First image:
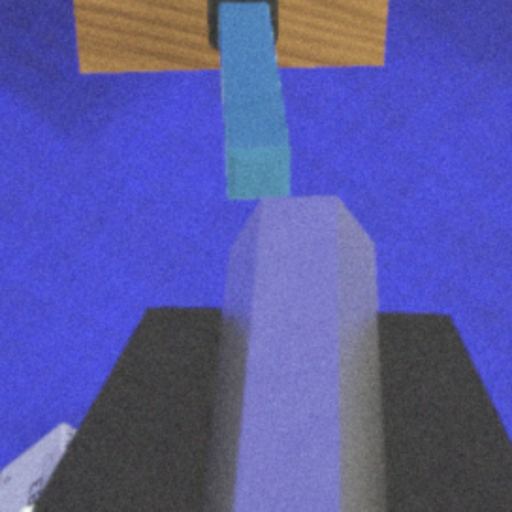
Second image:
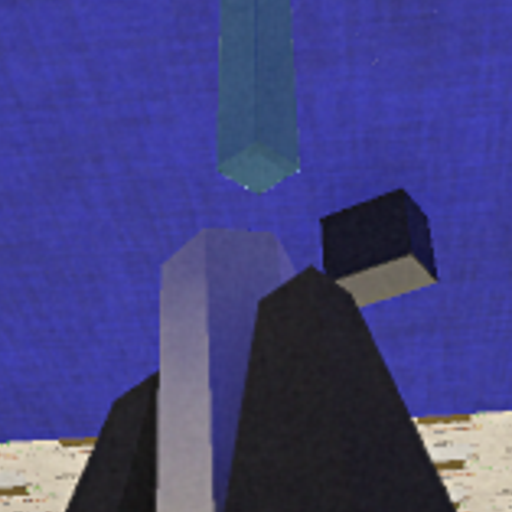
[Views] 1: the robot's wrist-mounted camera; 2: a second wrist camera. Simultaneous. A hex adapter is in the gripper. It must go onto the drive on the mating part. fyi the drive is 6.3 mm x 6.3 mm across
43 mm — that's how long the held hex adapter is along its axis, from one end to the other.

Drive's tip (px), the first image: (259, 178)
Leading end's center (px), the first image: (302, 243)
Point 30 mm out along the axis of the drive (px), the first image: (282, 412)
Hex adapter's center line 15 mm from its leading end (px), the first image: (298, 370)
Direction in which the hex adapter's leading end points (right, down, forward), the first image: [-0.02, -0.51, 0.86]
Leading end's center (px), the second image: (229, 267)
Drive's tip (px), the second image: (258, 174)
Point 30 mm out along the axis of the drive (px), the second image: (262, 466)
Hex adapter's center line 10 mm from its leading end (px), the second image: (234, 355)
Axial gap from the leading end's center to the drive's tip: 9.8 mm
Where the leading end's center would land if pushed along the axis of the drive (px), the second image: (230, 187)
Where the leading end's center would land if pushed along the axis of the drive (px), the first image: (293, 181)
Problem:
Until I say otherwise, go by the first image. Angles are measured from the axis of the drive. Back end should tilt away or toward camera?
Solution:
toward
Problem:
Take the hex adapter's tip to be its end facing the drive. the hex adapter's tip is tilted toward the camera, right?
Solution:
yes
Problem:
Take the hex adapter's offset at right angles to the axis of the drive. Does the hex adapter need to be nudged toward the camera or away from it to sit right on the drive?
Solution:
Toward it
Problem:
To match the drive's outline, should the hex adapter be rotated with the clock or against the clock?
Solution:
with
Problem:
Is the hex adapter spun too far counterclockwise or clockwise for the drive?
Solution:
Counterclockwise
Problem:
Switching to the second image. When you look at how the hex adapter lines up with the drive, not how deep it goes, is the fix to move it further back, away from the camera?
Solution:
No
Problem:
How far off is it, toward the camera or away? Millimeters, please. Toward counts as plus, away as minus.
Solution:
-2.0 mm
